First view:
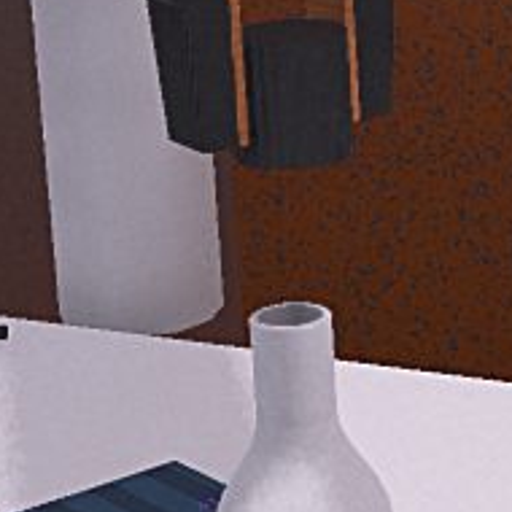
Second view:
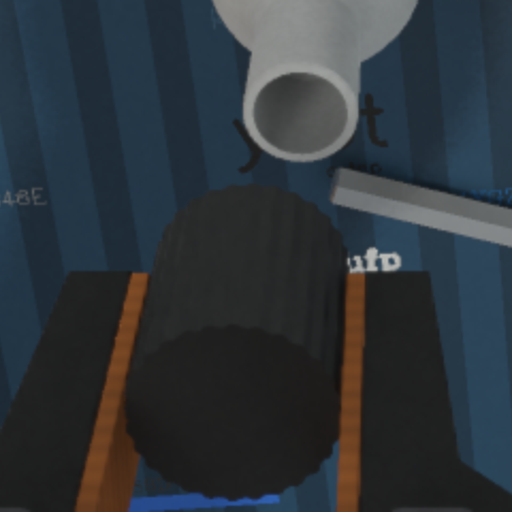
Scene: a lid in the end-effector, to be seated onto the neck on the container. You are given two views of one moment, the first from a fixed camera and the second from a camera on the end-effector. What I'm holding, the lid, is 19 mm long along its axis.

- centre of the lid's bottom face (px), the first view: (295, 154)
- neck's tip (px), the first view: (290, 315)
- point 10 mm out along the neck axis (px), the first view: (285, 254)
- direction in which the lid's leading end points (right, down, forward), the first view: [0.05, 0.97, 0.25]
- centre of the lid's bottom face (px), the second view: (252, 265)
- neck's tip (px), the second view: (300, 113)
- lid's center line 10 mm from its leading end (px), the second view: (243, 338)
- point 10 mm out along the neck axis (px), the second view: (294, 167)
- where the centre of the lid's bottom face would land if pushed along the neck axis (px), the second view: (272, 116)
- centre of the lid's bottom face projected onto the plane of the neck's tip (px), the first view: (305, 310)

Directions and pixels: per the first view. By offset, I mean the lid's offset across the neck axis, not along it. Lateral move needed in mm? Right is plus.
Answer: -2.5 mm

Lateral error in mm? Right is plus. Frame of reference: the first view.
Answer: 2.5 mm

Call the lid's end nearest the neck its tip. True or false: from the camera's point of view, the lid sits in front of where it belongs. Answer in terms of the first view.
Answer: False

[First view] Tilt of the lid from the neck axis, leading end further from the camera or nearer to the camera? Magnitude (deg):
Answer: 0.0°

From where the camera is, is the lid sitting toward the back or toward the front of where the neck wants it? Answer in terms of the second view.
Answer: back

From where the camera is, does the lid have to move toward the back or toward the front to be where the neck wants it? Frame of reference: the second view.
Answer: front
